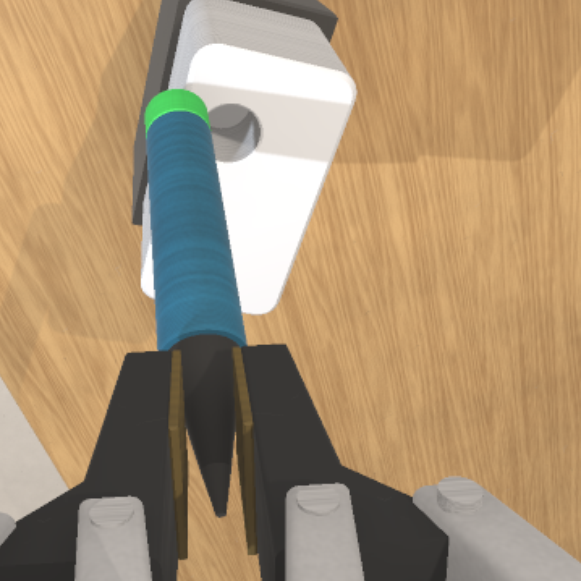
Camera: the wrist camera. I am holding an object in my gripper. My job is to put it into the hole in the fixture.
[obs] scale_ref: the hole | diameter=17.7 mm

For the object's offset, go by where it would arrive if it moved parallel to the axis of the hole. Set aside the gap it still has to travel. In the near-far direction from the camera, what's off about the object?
It's too near the camera.

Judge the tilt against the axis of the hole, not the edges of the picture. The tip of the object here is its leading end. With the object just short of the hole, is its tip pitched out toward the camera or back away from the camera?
Out toward the camera

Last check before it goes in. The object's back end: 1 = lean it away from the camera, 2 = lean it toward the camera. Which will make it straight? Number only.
2

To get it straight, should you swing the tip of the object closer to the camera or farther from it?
farther

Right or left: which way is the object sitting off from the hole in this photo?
left

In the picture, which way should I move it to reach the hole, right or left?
right
